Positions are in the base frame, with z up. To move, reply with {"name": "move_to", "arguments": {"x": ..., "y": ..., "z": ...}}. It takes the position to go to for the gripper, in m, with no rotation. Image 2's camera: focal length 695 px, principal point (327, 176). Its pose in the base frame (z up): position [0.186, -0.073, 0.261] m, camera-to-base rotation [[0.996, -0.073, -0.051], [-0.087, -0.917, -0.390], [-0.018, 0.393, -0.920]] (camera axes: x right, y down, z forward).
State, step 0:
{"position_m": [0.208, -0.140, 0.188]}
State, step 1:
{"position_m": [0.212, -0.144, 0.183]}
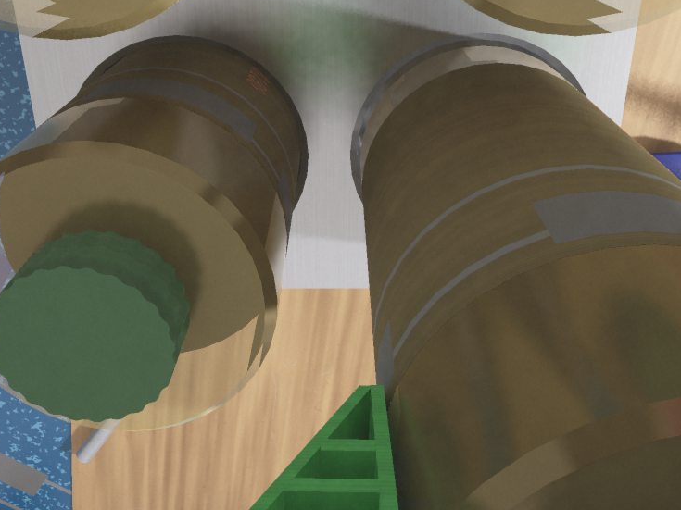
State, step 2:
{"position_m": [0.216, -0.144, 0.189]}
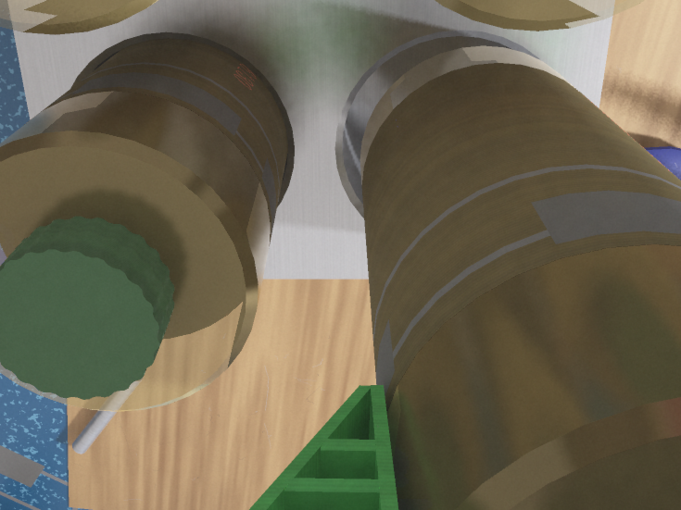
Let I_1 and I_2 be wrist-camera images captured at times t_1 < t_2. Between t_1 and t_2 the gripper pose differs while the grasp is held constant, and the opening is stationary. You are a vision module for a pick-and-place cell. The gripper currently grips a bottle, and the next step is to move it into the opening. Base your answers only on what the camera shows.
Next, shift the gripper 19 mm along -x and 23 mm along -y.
{"name": "move_to", "arguments": {"x": 0.197, "y": -0.167, "z": 0.189}}
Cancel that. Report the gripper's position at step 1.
[0.212, -0.144, 0.183]
